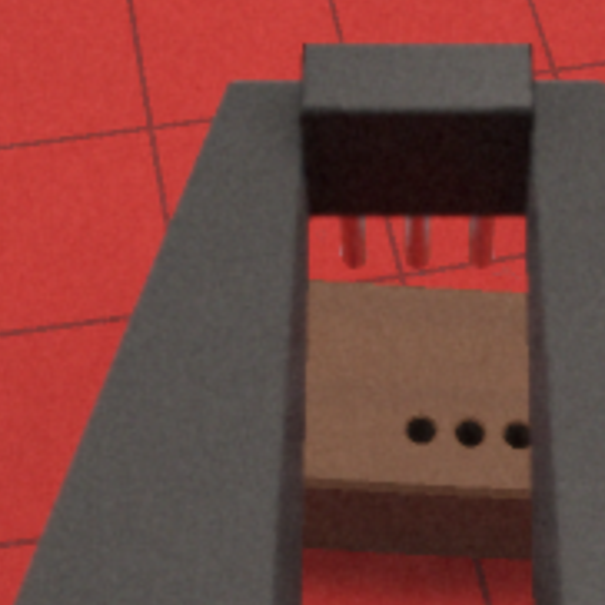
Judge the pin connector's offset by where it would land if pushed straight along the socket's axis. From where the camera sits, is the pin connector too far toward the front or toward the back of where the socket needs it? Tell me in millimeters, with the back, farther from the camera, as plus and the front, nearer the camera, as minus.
-7 mm

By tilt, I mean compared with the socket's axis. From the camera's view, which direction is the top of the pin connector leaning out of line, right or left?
Left

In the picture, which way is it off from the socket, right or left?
left
